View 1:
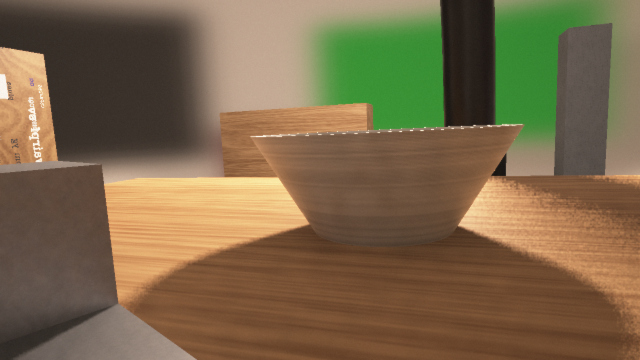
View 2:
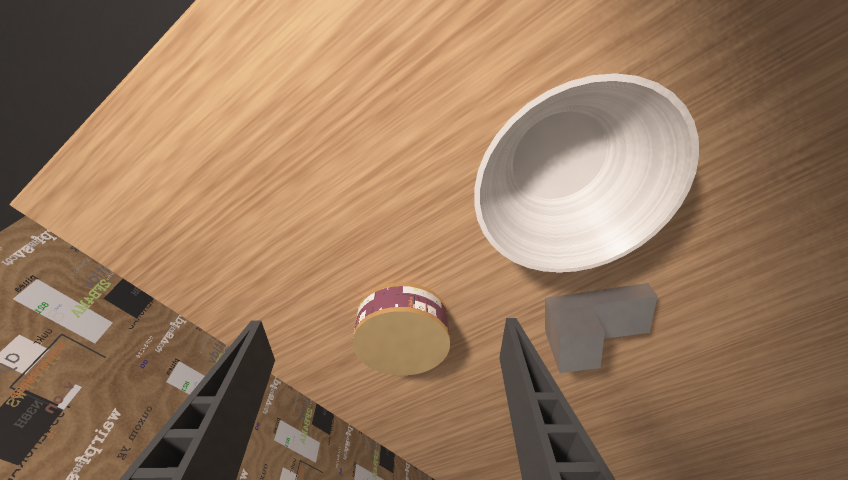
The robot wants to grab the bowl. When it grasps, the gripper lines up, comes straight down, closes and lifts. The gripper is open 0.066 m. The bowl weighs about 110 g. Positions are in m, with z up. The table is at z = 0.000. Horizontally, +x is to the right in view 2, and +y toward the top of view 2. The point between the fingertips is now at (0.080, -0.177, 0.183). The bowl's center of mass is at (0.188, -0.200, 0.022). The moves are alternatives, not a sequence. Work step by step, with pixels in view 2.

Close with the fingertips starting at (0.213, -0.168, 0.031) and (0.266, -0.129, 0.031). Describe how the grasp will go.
Open fingertips: (626, 126) and (746, 53)
Their height above the table: 0.031 m
Way in: clear.
The fingers overlap it by 0.019 m from their tips.
Width at the pads: 0.017 m
Once gripped, the pads press on it about 20° from head-on.
Weight: about 110 g
Center of mass: (567, 169), 0.058 m horizontally from the middle of where it's gripped
That's more twist than the pads can resist.
Answer: It swings in the fingers, since they grip too far from its center of mass.

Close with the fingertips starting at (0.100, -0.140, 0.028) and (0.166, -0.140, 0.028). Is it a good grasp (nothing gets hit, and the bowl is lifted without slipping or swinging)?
Open fingertips: (436, 75) and (554, 74)
Their height above the table: 0.028 m
Way in: a finger hits the bowl at (572, 81).
Answer: No
